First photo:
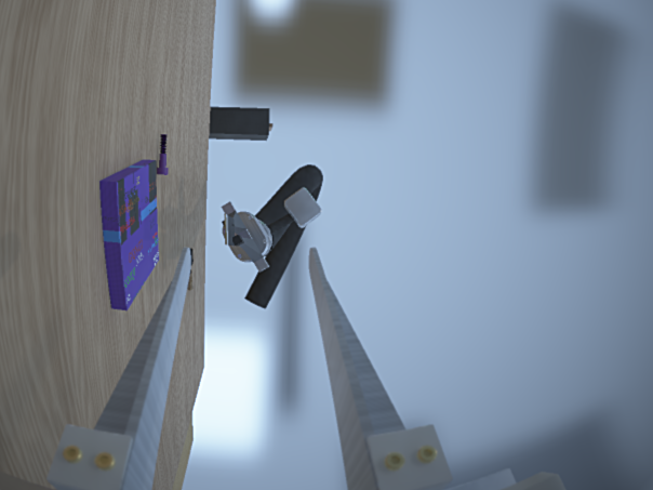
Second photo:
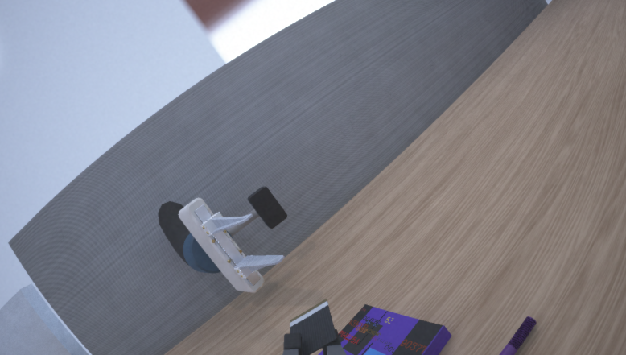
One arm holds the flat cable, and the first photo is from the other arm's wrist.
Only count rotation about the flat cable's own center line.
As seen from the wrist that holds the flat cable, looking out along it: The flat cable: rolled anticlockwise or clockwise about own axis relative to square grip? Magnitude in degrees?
Anticlockwise, 28°

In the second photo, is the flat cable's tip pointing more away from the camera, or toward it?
Away

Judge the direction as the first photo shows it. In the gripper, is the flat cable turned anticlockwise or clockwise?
Clockwise

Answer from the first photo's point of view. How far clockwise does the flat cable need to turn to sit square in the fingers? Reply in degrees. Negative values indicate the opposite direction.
-28
